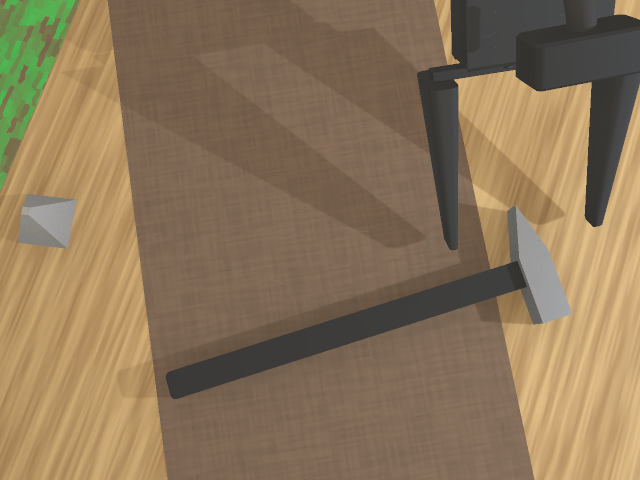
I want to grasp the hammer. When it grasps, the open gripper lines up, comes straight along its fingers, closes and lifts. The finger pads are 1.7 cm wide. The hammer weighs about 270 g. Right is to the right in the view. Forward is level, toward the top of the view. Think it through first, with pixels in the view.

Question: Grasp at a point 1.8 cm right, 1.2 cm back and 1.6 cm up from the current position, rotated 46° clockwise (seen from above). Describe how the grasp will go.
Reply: Open fingertips: [497, 206] and [616, 289]
Their height above the table: 3.0 cm
Way in: clear.
Between the pads: nothing. They close 0.4 cm to the side of it.
Answer: The fingers miss it, and close on air.
